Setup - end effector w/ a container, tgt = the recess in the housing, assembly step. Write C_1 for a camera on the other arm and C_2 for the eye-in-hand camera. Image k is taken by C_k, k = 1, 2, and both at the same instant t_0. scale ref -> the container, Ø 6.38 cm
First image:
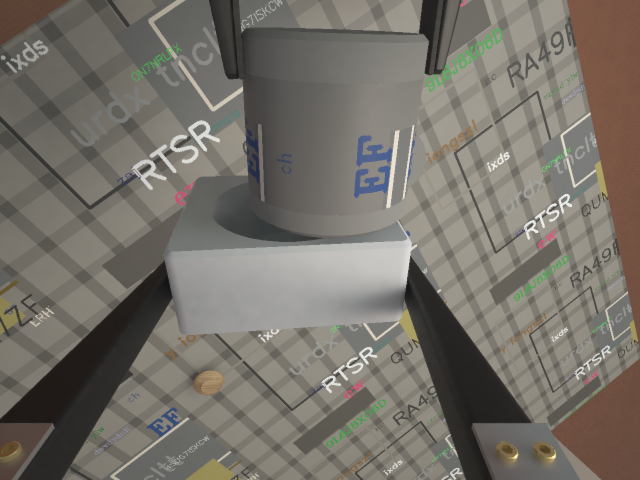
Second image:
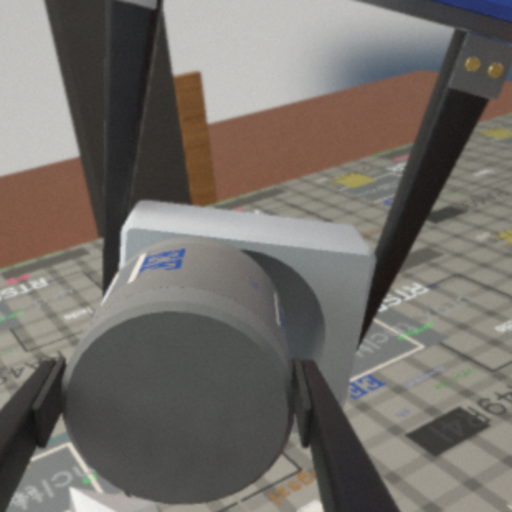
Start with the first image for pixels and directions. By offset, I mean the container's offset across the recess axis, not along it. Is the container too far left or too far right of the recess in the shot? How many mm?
Right, 15.1 mm
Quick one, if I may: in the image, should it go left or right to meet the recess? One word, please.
left
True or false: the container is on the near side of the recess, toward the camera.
True
